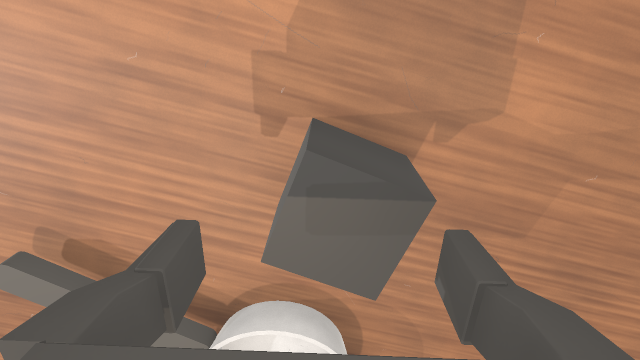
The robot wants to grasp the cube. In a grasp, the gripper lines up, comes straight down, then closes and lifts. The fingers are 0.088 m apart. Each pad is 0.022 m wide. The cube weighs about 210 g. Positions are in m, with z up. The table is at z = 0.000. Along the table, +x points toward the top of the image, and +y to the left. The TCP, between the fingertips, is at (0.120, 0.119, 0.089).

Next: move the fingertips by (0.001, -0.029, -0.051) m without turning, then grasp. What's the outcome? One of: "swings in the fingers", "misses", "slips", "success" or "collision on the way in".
collision on the way in

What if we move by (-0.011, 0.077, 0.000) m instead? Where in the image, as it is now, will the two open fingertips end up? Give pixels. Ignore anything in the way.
(12, 268) and (236, 276)

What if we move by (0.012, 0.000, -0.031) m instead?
(223, 185) and (421, 191)
